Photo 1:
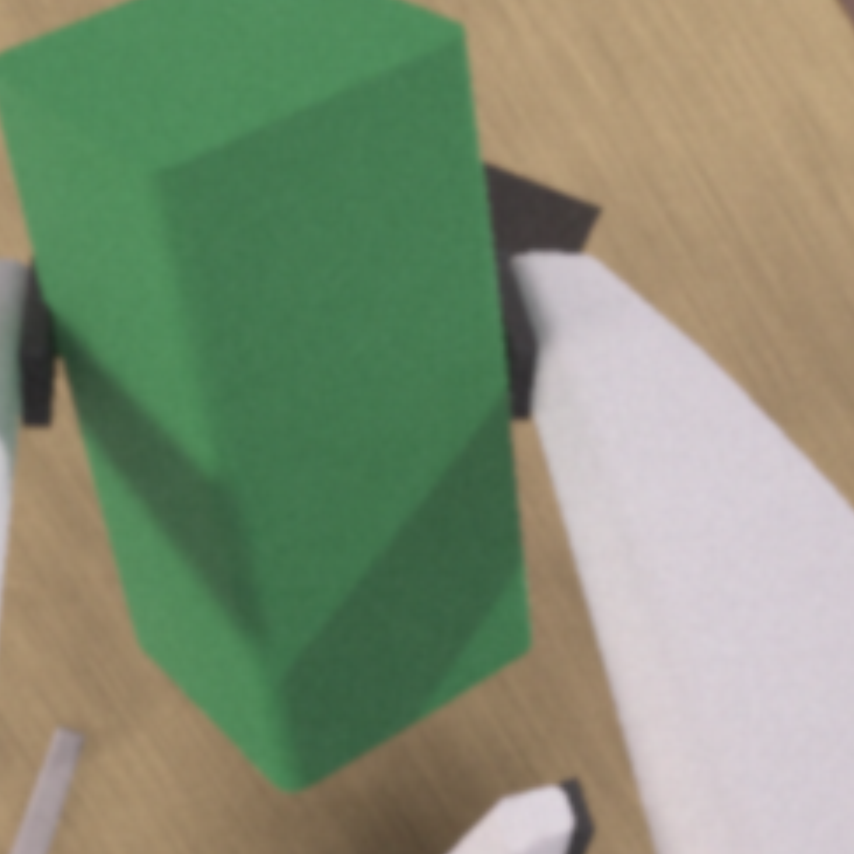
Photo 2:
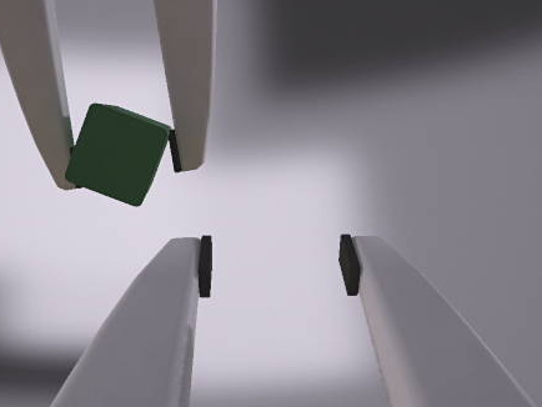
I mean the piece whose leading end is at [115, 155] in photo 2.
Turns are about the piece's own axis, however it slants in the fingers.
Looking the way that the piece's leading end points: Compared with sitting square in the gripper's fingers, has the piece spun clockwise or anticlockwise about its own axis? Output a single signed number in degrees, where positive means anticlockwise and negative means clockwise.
+31
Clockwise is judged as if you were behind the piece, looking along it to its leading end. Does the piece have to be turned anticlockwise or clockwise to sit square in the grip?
clockwise
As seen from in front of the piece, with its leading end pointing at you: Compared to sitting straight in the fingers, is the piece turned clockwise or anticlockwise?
clockwise
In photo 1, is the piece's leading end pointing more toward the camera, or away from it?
away
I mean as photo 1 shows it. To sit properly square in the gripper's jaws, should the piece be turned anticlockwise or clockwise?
clockwise
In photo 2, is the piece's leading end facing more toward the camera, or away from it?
toward
